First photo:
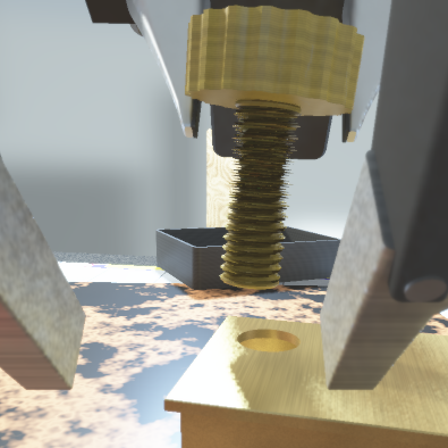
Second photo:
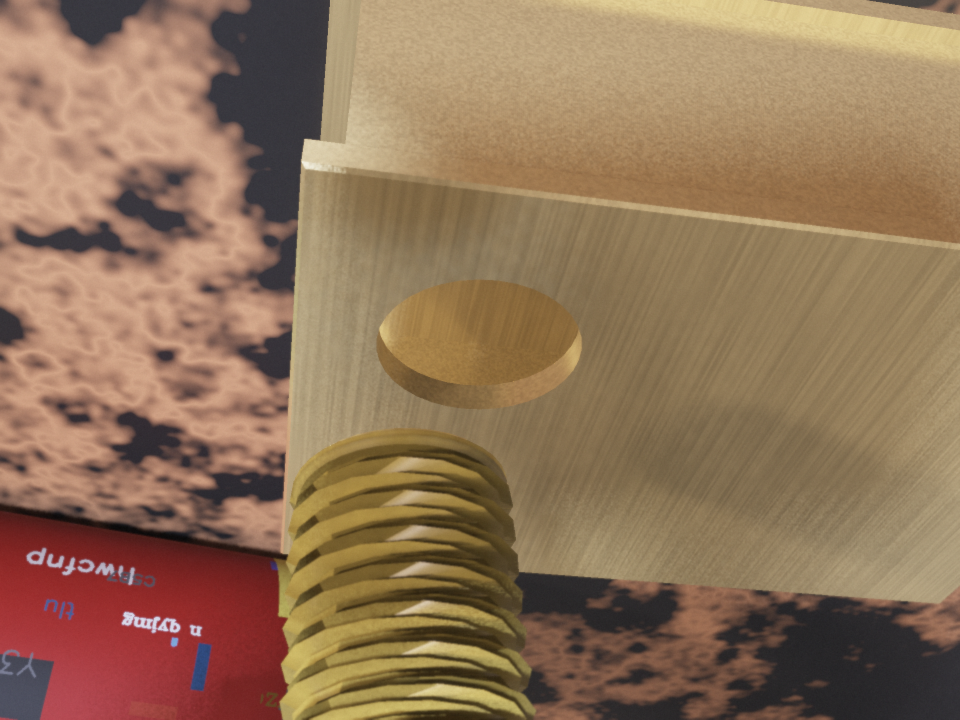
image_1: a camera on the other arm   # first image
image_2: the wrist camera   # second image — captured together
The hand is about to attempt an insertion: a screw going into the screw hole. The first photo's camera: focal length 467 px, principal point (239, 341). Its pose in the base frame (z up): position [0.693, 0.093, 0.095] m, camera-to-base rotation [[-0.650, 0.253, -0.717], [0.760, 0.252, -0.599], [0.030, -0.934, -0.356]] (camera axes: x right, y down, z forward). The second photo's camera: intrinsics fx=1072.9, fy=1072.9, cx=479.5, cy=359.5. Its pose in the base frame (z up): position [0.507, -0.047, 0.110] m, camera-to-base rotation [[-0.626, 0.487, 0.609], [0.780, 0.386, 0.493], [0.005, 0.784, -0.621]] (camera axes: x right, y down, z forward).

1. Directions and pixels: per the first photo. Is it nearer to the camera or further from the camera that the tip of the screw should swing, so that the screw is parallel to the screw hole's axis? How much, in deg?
0 degrees
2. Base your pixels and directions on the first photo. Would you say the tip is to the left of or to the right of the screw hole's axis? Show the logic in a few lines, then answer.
Tip at (249, 281), screw hole at (268, 339)
Gap along the axis ≈ 18.6 mm
Pushed straight in, it lands at (247, 335)
Its miss has a component of 21.4 px to the left
Scale that way ≈ 2.96 px/mm
Offset = 21.4 / 2.96 = 7.2 mm
Final answer: left
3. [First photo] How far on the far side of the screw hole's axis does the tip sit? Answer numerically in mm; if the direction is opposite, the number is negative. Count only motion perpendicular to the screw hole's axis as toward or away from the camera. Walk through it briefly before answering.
The first photo: tip at (249, 281), screw hole at (268, 339)
The second photo: tip at (400, 485), screw hole at (479, 349)
Let g be the gap along the axis, d the offset away from the first photo's camera, and s the offset to the right in the first photo
s ≈ -7.2 mm
In the first photo it looks 18.5 mm out along the axis: 0.94 g + 0.35 d + 0.01 s = 18.5
In the second photo it looks 12.3 mm out along the axis: 0.78 g - 0.63 d + 0.02 s = 12.3
Solving: g = 18.6 mm, d = 3.2 mm
Final answer: 3.2
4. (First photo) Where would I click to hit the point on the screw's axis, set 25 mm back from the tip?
(257, 202)
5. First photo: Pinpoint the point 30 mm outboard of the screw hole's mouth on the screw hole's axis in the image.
(273, 249)
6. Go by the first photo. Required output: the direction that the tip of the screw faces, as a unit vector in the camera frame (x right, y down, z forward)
[-0.10, 0.93, 0.35]
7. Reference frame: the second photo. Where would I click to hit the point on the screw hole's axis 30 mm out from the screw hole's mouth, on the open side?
(480, 619)
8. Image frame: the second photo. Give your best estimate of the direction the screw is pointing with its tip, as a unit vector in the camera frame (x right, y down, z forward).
[-0.07, -0.78, 0.62]
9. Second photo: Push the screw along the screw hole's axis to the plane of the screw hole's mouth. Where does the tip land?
(408, 328)
